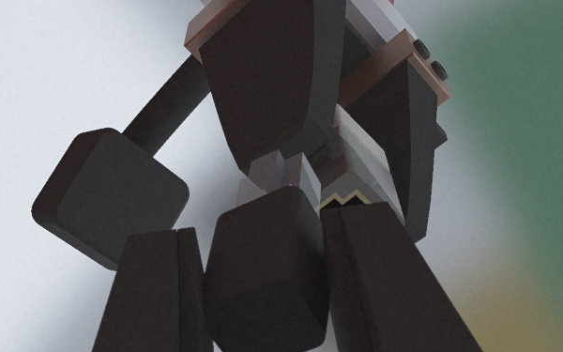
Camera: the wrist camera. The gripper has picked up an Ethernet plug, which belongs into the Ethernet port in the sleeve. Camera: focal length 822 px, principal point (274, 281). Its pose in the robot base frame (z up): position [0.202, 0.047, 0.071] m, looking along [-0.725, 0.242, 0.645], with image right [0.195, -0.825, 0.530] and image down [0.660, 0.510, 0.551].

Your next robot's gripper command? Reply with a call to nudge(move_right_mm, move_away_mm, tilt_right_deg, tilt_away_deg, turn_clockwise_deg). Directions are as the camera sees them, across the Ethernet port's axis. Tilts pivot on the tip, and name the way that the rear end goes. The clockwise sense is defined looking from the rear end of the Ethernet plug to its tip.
nudge(9.6, 20.7, 7, 6, -14)
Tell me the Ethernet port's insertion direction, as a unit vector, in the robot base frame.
[-0.99, -0.11, 0.08]
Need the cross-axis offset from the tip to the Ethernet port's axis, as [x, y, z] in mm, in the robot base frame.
[2.0, -0.5, 22.7]
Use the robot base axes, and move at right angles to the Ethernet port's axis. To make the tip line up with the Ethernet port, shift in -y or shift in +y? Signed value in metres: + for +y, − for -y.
-0.0005
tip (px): (280, 181)
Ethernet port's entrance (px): (342, 224)
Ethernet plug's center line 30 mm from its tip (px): (266, 290)
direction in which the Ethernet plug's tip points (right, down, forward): [0.07, -0.60, 0.80]
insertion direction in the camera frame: [-0.06, -0.66, 0.75]
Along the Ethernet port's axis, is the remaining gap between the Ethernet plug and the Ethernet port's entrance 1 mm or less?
no
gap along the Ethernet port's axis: 0.0121 m
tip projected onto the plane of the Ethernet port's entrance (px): (276, 142)
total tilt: 9°
